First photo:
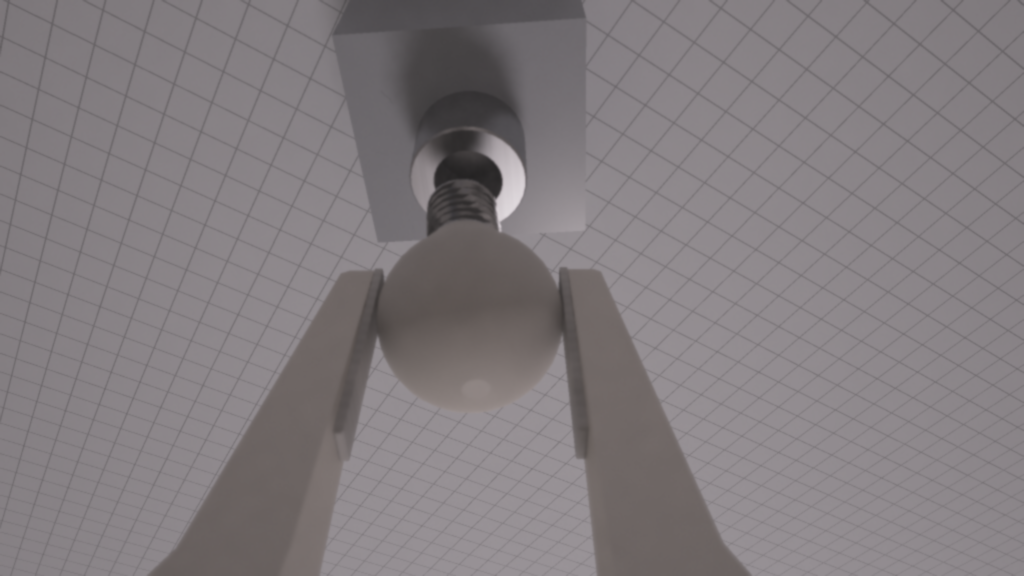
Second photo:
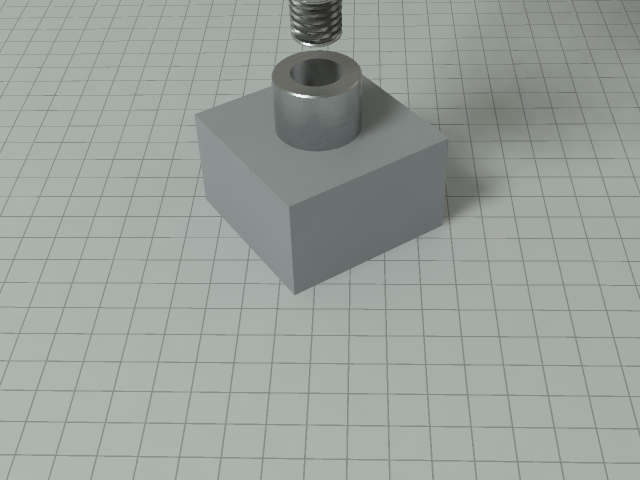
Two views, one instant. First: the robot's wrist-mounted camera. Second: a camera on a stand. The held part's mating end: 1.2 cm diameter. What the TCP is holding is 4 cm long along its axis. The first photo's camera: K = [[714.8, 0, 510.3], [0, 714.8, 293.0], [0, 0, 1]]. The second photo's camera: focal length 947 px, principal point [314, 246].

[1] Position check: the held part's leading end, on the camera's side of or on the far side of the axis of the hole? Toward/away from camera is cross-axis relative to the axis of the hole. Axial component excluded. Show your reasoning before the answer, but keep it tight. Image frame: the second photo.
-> The second photo: leading end at [316, 33], hole at [316, 72]
The first photo: leading end at [461, 207], hole at [468, 182]
Let g be the gap along the axis, d the offset away from the second photo's camera, and s the offset to the right in the second photo
s ≈ 0.2 mm
In the second photo it looks 8.6 mm out along the axis: 0.86 g + 0.51 d = 8.6
In the first photo it looks -0.8 mm across the axis (right is positive): -0.92 d + 0.39 s = -0.8
Solving: g = 9.4 mm, d = 1.0 mm
Final answer: far side

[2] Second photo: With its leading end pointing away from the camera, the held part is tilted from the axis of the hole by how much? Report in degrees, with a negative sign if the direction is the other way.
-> 5

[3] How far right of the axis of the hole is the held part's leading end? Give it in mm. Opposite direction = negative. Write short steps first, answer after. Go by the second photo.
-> Leading end at [316, 33], hole at [316, 72]
Gap along the axis ≈ 9.4 mm
Pushed straight in, it lands at [317, 70]
Its miss has a component of 1.0 px right
Scale that way ≈ 4.3 px/mm
Offset = 1.0 / 4.3 = 0.2 mm
Final answer: 0.2

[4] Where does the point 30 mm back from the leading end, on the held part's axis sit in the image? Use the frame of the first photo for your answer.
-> [471, 333]

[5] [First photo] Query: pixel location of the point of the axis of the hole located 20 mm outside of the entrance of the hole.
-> [463, 247]

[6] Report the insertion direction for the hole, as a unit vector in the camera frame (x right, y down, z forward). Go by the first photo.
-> [-0.01, -0.63, 0.77]

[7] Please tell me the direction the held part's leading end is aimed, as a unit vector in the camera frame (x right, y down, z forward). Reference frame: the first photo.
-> [-0.10, -0.66, 0.74]

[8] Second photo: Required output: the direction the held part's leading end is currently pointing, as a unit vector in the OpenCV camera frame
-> [0.03, 0.68, 0.73]

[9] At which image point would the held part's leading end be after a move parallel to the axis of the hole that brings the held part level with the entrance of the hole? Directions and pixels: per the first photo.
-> [464, 178]

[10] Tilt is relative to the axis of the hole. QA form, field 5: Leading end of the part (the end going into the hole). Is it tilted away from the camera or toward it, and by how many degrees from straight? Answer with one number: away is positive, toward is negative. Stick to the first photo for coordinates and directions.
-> -2°

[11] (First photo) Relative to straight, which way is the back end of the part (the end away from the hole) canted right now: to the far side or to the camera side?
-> Far side

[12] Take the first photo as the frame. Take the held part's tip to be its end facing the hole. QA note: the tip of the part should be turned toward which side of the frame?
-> Right

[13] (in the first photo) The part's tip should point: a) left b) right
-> b
